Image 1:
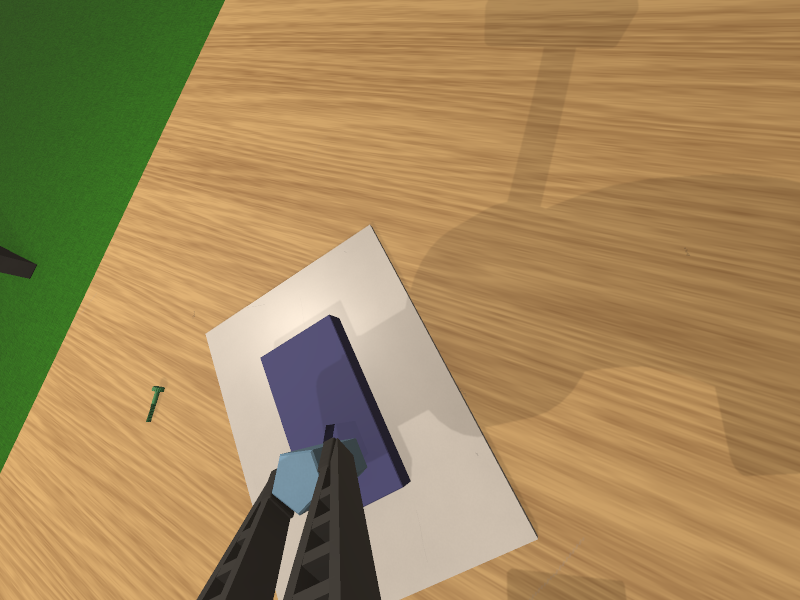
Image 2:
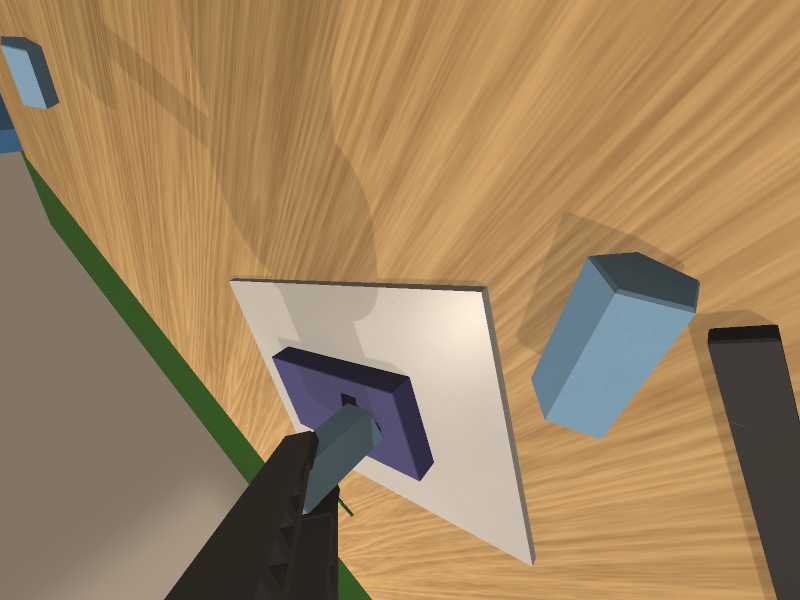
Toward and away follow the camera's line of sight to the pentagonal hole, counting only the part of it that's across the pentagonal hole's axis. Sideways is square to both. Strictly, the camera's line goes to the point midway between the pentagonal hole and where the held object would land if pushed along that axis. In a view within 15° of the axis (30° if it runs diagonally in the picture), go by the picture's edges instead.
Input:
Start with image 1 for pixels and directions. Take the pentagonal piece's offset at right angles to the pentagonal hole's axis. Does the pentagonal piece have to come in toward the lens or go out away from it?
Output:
out
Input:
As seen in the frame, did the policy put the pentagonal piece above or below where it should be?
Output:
Below
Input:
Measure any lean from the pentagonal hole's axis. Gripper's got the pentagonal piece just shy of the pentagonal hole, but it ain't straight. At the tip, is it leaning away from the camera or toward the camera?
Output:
Away
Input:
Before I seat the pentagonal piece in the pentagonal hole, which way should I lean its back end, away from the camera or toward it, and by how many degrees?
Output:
Away from the camera, by 2.7 degrees.
